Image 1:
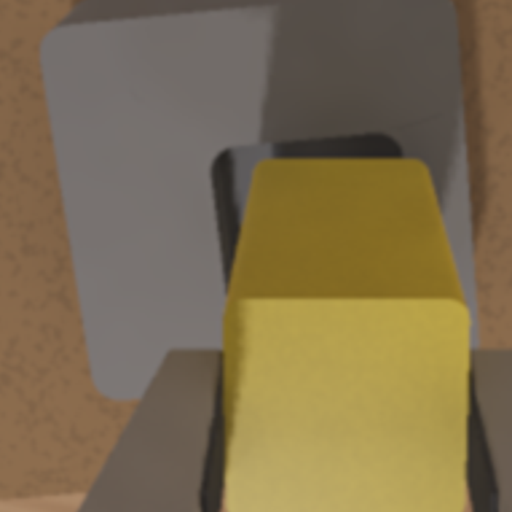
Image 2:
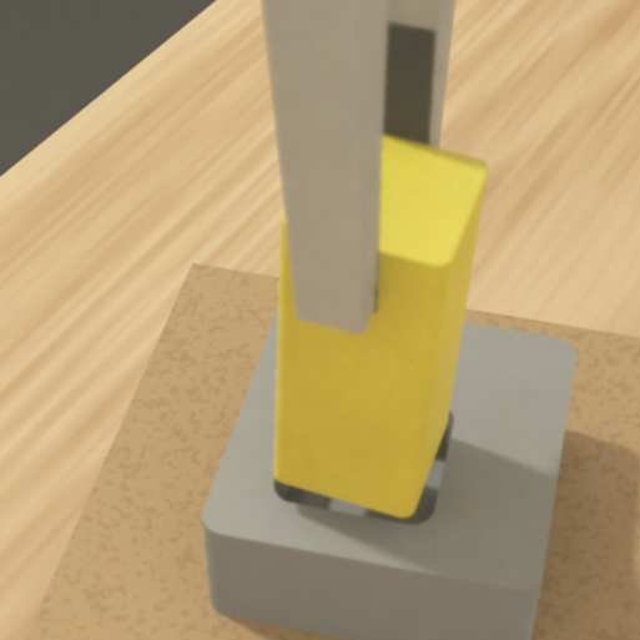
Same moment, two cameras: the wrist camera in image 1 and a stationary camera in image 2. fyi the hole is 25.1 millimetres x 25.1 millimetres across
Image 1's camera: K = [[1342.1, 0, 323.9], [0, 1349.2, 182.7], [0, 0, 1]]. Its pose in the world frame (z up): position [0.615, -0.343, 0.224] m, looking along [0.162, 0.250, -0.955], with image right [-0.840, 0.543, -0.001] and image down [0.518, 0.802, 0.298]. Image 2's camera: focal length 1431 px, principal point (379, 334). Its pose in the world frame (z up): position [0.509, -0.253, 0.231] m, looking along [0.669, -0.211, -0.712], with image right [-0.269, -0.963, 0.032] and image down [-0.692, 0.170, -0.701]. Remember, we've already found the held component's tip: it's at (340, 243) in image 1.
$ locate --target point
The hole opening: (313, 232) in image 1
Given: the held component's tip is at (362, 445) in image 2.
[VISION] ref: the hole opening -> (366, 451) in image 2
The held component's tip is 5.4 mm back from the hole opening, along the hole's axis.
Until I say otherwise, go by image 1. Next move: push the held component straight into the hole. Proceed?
Not yet. Tilt the held component's back end 2° away from the camera, pivoting on its leading end. Roll it 6° counterclockwise, as seen from its back end. Move the held component 0.3 cm left. Then guide it straight in.
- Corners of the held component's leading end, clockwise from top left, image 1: (253, 158), (429, 159), (425, 324), (255, 324)
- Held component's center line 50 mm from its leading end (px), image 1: (345, 410)
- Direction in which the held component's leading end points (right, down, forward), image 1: [0.00, -0.26, 0.97]
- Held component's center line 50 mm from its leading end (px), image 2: (386, 196)
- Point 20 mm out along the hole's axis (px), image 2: (369, 364)
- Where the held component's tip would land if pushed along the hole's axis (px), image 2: (361, 468)
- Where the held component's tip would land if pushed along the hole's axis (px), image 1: (340, 229)
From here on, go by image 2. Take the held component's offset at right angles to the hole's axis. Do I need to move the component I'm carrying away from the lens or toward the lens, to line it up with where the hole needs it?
I need to move it away from the lens.
